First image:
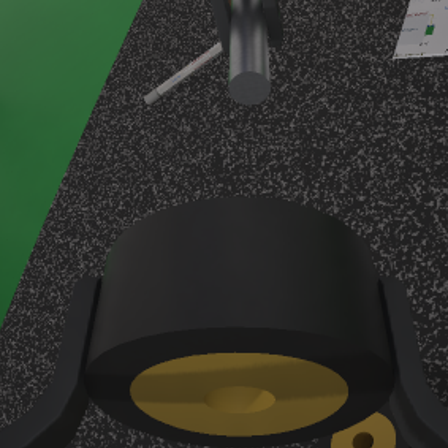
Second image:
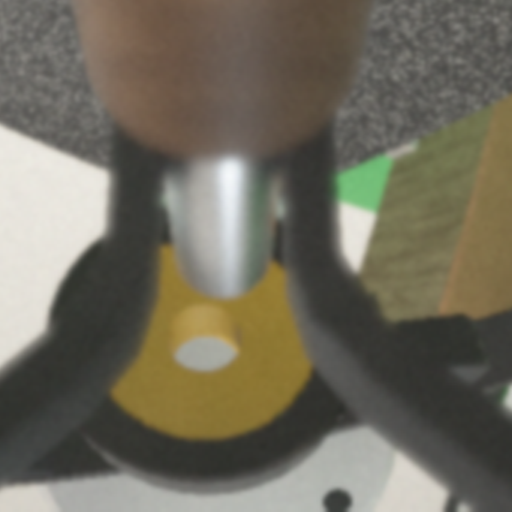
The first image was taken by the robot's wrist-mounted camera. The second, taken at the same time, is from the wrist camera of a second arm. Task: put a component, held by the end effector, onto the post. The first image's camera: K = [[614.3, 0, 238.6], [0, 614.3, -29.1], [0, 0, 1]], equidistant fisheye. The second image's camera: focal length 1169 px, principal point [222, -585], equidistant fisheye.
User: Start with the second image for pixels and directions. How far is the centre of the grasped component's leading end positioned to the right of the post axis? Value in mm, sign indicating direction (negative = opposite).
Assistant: -2.2

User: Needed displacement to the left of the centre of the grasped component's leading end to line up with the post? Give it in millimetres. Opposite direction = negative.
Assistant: -2.2
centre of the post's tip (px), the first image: [249, 88]
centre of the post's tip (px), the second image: [222, 255]
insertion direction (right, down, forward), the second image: [0.00, -0.85, -0.53]
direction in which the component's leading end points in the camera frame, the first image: [0.00, -0.44, 0.90]
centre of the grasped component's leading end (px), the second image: [204, 337]
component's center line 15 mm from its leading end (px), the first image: [239, 368]
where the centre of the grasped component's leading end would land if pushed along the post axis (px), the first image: [240, 97]

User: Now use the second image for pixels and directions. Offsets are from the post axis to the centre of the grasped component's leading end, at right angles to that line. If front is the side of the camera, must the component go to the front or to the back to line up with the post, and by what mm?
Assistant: To the front, 1.9 mm.
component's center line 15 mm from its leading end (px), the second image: [205, 359]

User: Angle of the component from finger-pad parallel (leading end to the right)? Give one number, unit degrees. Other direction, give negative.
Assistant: 0
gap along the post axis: 44.5 mm
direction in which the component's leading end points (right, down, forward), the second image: [0.00, -0.85, -0.53]
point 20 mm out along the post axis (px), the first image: [250, 157]
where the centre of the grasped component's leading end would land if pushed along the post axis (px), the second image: [197, 236]
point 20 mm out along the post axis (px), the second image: [222, 306]
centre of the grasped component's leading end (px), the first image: [239, 280]

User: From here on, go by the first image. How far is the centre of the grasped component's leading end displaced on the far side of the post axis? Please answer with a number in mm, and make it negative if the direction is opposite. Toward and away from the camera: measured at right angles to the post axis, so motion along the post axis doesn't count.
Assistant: 2.3

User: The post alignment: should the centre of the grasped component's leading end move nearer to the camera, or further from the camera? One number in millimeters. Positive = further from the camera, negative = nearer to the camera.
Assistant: -2.3
